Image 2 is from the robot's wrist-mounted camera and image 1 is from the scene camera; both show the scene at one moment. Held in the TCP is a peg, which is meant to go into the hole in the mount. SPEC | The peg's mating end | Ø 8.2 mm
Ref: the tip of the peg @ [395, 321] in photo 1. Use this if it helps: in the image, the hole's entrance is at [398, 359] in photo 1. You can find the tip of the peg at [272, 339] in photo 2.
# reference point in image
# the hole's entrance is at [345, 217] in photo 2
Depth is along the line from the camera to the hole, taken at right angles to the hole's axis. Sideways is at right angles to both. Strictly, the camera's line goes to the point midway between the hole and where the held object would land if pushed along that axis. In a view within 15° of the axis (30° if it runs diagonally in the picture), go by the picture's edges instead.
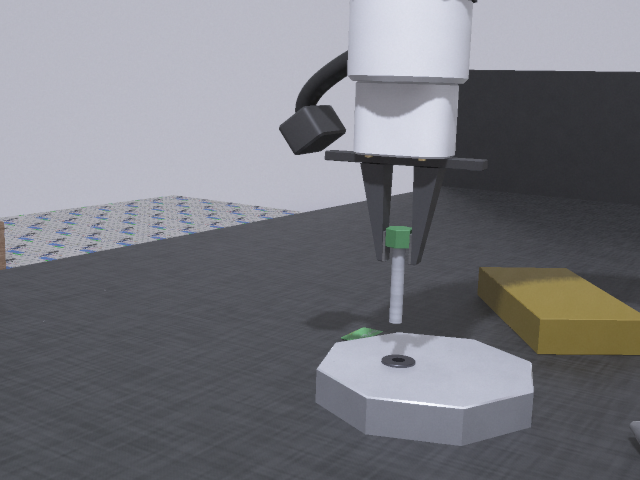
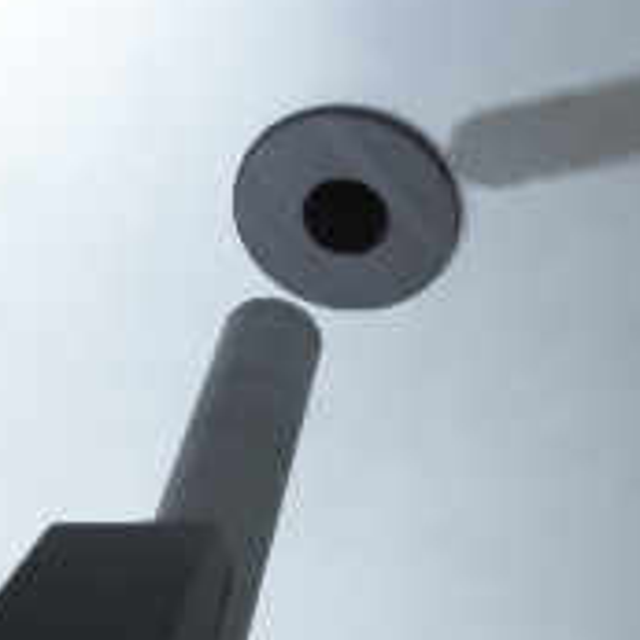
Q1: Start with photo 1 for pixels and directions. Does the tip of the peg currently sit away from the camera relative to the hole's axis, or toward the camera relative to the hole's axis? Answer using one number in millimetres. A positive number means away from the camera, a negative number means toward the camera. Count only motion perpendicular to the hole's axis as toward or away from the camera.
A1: -1.6
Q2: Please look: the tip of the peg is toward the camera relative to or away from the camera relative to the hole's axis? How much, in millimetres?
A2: Toward, 1.6 mm
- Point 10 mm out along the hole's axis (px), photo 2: [332, 268]
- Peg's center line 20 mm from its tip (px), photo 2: [227, 487]
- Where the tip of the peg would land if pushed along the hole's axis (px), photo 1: [393, 360]
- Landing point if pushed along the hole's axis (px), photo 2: [316, 196]
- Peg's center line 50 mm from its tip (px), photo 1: [399, 245]
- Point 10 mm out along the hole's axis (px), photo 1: [399, 345]
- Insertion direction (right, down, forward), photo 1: [-0.03, 0.98, 0.18]
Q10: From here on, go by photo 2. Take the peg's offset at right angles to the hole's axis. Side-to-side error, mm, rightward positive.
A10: -3.2 mm
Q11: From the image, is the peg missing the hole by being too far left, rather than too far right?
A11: Yes
